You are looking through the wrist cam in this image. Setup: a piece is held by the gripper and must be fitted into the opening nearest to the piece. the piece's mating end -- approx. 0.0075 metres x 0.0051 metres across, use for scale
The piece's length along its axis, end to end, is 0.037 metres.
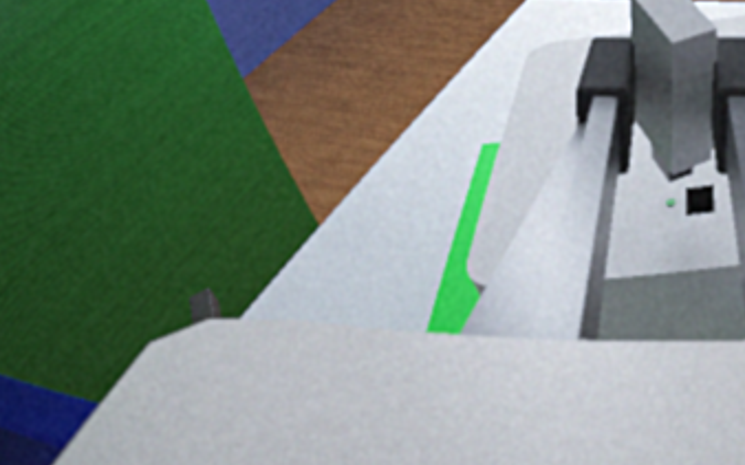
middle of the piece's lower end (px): (672, 166)
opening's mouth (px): (699, 199)
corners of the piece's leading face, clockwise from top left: (651, 158), (674, 149), (693, 174), (669, 184)
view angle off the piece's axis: 43.1°
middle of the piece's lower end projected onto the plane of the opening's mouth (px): (680, 202)
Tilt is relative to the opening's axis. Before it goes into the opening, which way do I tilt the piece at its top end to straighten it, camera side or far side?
Far side
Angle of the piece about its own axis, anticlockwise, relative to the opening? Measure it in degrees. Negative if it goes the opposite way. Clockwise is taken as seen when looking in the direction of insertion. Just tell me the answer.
27.8
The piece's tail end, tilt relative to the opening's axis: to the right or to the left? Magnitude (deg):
8.8° right
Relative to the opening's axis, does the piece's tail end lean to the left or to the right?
right
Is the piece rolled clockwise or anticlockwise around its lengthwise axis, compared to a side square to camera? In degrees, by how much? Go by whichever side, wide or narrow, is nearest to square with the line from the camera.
27.3° anticlockwise
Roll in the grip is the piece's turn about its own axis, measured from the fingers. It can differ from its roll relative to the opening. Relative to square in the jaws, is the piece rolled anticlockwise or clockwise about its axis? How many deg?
27.4° anticlockwise
